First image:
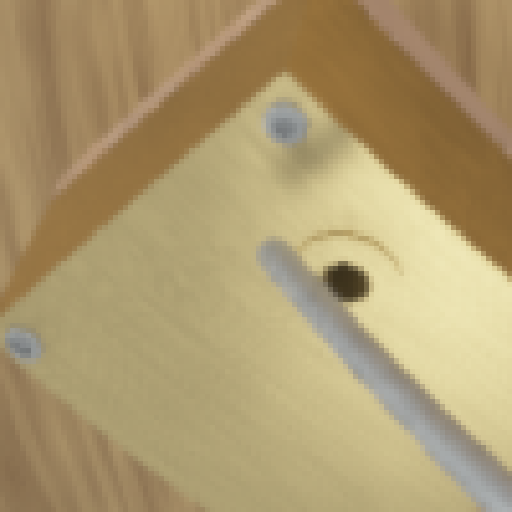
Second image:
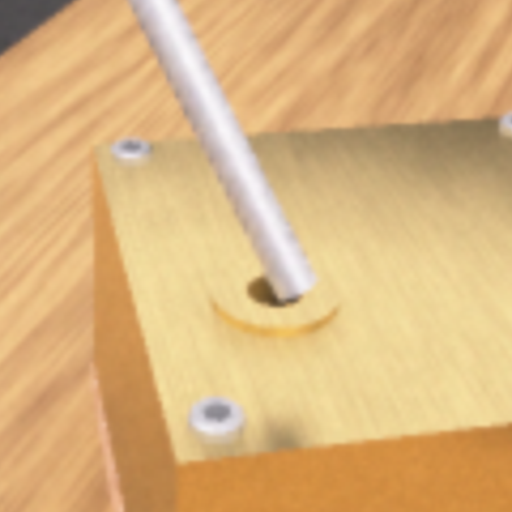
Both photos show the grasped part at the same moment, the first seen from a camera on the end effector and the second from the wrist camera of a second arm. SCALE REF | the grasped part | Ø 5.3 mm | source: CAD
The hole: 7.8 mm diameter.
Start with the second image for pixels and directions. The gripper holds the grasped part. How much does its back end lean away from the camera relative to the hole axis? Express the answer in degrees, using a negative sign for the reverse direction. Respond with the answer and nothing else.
14
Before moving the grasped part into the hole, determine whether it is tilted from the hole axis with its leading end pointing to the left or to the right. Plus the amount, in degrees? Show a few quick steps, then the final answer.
Leading end at [297, 288]
30 mm back along its center line: [185, 67]
If it were straight, that would be at [311, 59]
The difference has a component of 127.0 px to the left
At about 8.68 px/mm, that's 127.0 / 8.68 = 14.6 mm
Its back end leans asin(14.6 / 30) = 29° that way, so its leading end points to the right
Answer: 29° right
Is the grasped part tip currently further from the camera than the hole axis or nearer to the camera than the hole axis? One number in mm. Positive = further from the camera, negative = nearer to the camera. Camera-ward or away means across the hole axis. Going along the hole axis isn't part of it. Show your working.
The second image: leading end at [297, 288], hole at [275, 290]
The first image: leading end at [273, 253], hole at [345, 283]
Let g be the gap along the axis, d the offset away from the second image's camera, and s the offset to the right in the second image
s ≈ 2.8 mm
In the second image it looks 0.4 mm out along the axis: 0.84 g + 0.54 d = 0.4
In the first image it looks -10.6 mm across the axis (right is positive): 0.6 d - 0.8 s = -10.6
Solving: g = 9.4 mm, d = -13.9 mm
Answer: -13.9
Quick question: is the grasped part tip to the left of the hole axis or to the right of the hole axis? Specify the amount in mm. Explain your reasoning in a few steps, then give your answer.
Leading end at [297, 288], hole at [275, 290]
Gap along the axis ≈ 9.5 mm
Pushed straight in, it lands at [293, 354]
Its miss has a component of 21.6 px to the right
Scale that way ≈ 7.82 px/mm
Offset = 21.6 / 7.82 = 2.8 mm
Answer: 2.8 mm right
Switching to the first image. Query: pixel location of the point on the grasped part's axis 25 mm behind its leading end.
[357, 348]
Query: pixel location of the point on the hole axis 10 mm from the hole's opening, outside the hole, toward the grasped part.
[341, 323]
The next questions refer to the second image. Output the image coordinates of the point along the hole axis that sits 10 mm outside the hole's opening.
[278, 224]
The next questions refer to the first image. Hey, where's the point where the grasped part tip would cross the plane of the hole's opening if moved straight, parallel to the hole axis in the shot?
[281, 217]
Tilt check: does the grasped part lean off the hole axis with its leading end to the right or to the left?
left
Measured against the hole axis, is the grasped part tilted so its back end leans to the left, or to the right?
right
